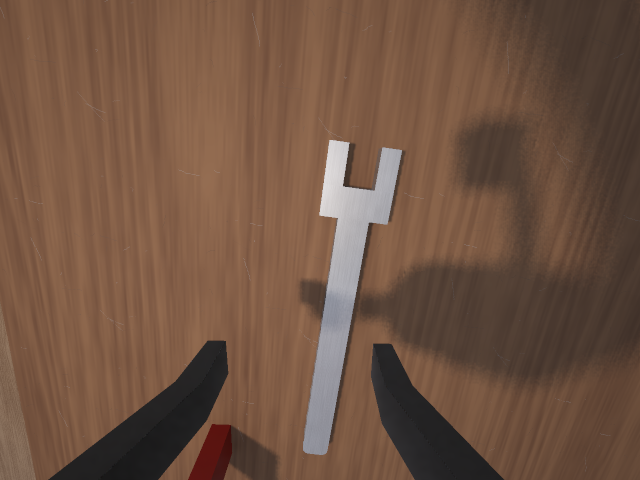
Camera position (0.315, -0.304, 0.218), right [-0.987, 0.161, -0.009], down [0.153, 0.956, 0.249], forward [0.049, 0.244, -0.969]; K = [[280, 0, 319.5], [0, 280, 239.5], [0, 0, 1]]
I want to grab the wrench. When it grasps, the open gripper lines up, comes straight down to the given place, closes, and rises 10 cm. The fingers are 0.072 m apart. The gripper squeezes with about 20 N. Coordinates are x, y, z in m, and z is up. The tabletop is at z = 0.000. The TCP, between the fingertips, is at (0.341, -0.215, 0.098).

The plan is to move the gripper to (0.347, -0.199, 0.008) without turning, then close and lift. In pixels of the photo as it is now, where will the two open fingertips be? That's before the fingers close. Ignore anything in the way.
(260, 302) and (348, 304)

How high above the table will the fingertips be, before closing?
0.008 m

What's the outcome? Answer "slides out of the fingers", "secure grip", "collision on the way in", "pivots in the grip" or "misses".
collision on the way in

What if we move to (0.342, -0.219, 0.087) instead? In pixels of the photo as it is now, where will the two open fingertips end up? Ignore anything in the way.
(230, 337) and (364, 339)

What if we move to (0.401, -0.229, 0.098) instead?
(102, 348) and (247, 351)

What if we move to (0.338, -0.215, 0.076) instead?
(244, 332) and (370, 334)

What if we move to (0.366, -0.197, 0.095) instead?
(191, 389) and (328, 392)

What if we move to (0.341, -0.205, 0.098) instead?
(231, 373) and (374, 376)

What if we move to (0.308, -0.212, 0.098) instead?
(294, 353) and (440, 356)

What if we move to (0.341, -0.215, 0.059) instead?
(247, 316) and (361, 318)

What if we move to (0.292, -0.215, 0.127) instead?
(325, 390) and (511, 393)
